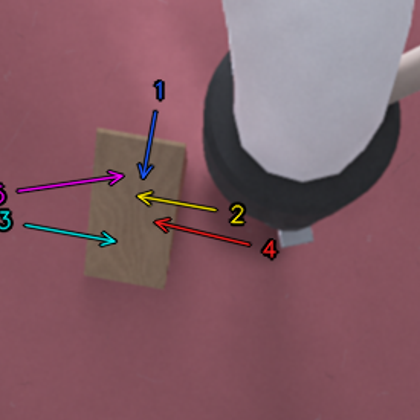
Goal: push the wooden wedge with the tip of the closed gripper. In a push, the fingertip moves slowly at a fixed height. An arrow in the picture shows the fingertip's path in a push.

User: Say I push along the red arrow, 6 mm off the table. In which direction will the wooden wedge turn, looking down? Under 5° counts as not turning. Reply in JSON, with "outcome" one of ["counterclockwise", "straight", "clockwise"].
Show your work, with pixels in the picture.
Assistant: The push goes from [249, 244] to [156, 222].
In the picture, it goes mostly left.
The center of mass is at [137, 195].
The push's line passes below the center of mass.
Pushing left, below the center of mass, turns it clockwise.
Answer: {"outcome": "clockwise"}
